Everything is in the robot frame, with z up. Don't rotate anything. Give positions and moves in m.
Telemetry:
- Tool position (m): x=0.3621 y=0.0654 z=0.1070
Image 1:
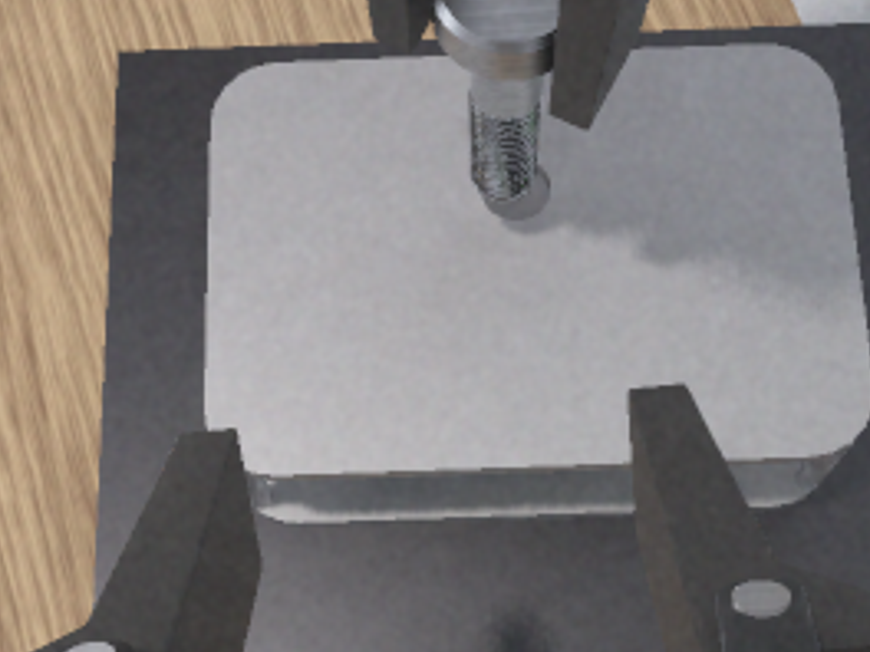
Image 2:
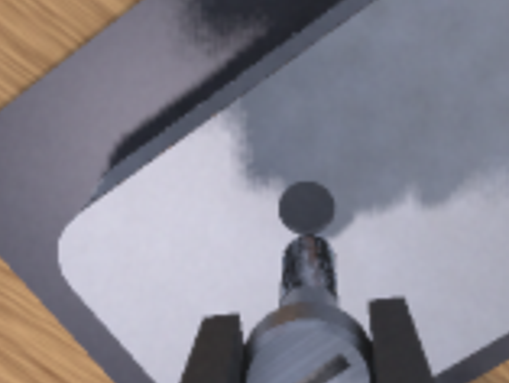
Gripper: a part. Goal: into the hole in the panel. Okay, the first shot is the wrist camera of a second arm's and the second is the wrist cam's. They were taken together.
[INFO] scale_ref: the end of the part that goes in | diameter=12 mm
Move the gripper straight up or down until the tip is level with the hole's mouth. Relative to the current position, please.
x=0.0000 y=0.0000 z=-0.0161
